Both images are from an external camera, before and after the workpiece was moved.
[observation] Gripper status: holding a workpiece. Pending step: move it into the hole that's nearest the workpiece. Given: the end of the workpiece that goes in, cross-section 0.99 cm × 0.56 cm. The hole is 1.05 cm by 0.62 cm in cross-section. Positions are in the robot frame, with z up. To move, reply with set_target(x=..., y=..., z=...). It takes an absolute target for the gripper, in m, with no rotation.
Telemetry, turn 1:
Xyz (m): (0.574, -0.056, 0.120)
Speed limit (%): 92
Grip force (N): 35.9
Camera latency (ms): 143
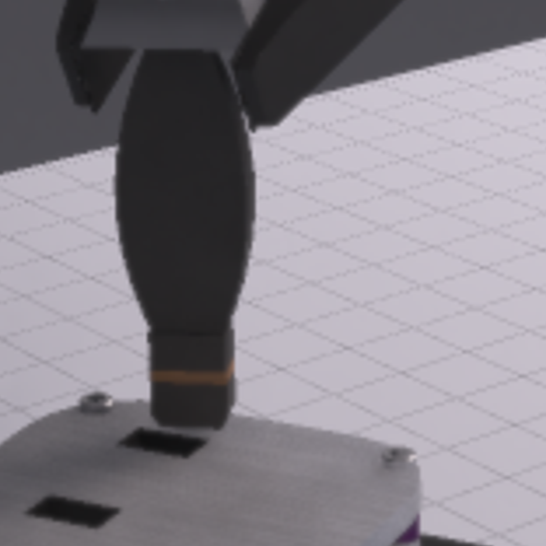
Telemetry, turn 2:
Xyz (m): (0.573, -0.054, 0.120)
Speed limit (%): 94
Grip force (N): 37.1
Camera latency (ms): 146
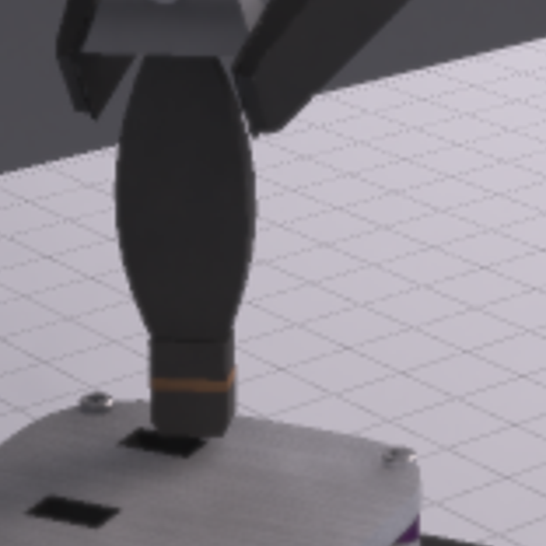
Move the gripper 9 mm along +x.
set_target(x=0.582, y=-0.054, z=0.120)
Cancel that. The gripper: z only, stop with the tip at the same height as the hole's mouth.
set_target(x=0.573, y=-0.054, z=0.118)
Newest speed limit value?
94%
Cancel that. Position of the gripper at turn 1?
(0.574, -0.056, 0.120)
